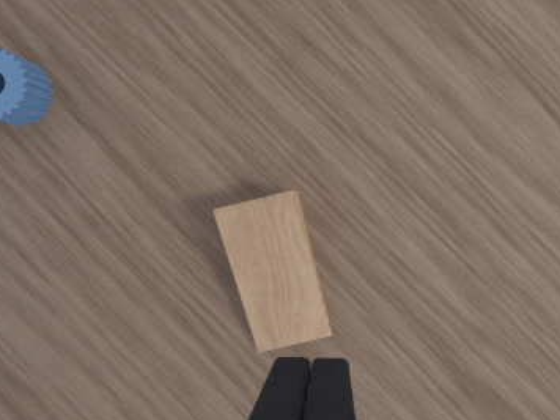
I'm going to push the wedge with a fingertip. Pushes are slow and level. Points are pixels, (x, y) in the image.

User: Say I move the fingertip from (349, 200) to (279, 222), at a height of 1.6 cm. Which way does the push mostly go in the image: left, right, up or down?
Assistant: left

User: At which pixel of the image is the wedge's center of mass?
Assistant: (271, 254)

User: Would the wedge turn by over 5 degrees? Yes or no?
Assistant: Yes
